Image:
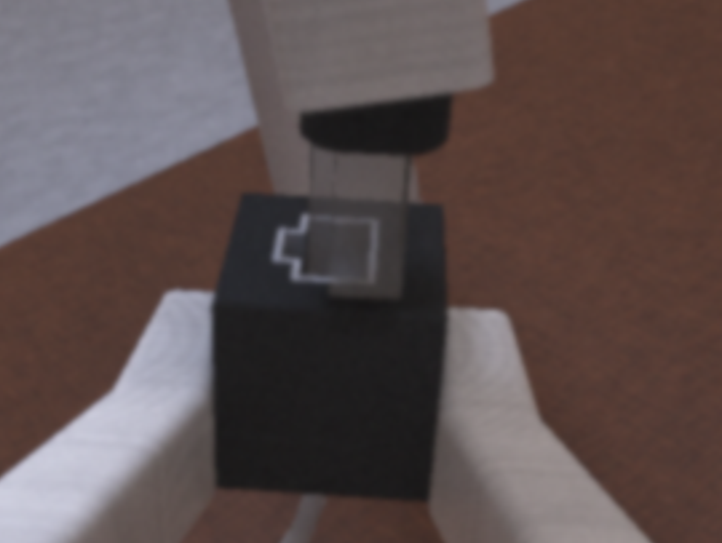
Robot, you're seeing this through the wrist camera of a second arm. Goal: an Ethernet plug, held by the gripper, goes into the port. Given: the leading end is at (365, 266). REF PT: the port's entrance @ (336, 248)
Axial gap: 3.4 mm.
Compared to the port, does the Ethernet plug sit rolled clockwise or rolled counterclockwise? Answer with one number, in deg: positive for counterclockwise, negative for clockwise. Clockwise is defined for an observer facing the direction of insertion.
1.3
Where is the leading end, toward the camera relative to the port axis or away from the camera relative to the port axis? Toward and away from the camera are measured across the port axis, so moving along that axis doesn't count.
Toward
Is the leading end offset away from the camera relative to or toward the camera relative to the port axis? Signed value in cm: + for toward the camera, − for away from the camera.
0.89
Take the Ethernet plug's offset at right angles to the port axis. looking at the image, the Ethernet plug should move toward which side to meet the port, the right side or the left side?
the left side
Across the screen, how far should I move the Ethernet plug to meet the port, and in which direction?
3.0 mm to the left
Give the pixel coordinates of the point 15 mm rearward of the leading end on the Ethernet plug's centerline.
(374, 122)
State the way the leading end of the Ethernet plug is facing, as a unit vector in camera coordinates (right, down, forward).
[-0.04, 0.84, 0.54]
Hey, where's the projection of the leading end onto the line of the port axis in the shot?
(337, 220)
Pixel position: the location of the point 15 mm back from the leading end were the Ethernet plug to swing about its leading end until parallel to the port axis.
(374, 122)
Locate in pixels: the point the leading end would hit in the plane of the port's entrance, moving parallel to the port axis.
(363, 295)
